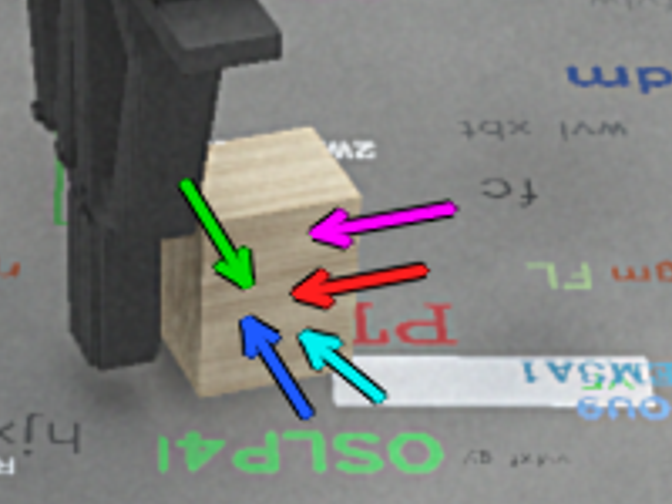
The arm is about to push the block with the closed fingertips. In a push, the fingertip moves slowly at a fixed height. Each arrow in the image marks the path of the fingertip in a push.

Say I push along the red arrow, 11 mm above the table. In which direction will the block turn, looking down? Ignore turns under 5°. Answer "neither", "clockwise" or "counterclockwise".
neither
